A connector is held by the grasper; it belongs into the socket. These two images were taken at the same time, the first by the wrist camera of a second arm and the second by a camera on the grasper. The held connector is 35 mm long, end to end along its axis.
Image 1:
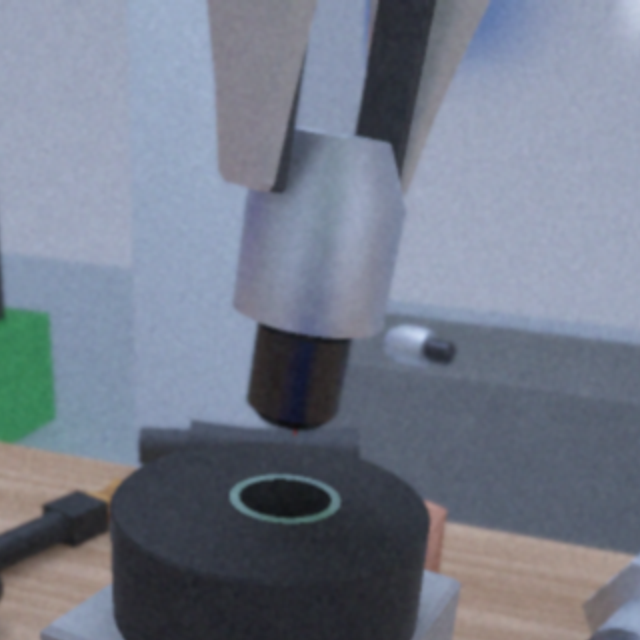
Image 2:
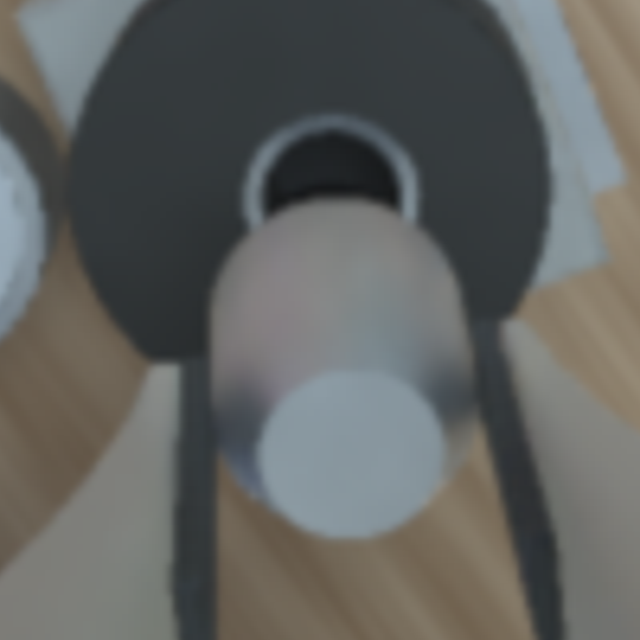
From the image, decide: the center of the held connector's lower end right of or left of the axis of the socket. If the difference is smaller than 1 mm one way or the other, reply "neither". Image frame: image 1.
neither
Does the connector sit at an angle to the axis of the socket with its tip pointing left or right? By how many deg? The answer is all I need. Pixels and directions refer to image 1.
Left, 5.8 deg
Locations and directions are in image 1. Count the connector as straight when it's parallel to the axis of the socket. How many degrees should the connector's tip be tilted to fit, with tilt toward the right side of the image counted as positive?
5.8°
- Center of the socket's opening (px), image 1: x=285, y=497
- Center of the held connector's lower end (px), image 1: x=290, y=418
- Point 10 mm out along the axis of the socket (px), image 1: x=289, y=430
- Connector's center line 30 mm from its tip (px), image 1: x=330, y=182
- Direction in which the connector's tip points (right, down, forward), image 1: [-0.16, 0.90, 0.41]
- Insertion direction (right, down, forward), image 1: [-0.06, 0.91, 0.41]
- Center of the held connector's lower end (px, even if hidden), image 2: x=327, y=243
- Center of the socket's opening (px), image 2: x=331, y=198
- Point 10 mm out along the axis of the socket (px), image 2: x=328, y=236
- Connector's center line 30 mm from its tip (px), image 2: x=347, y=416
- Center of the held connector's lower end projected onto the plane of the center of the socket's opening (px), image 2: x=331, y=199
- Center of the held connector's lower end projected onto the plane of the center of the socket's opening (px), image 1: x=285, y=498
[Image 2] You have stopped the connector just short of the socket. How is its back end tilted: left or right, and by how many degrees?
Right, 4.6°
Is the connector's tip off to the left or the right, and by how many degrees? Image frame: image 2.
The left, 4.6°
